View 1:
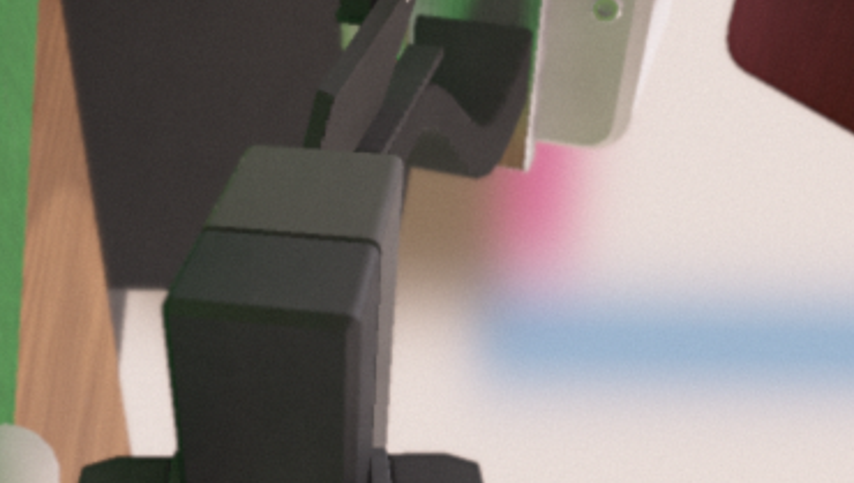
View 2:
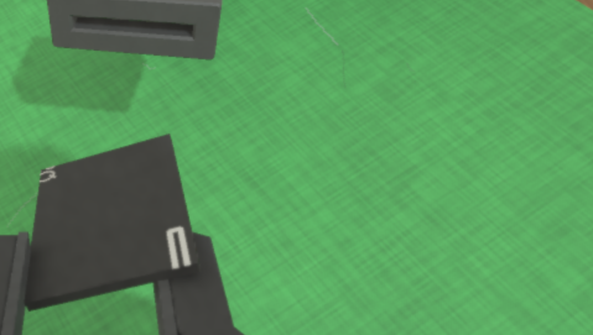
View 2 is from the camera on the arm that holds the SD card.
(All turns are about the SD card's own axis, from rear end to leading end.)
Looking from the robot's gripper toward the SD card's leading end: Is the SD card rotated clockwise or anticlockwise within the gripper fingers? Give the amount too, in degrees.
anticlockwise, 17°

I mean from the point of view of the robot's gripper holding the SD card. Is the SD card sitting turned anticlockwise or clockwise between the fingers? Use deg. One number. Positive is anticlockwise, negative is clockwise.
17

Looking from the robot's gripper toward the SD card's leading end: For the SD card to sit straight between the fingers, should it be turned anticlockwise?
no

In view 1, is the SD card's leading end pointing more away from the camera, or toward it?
toward
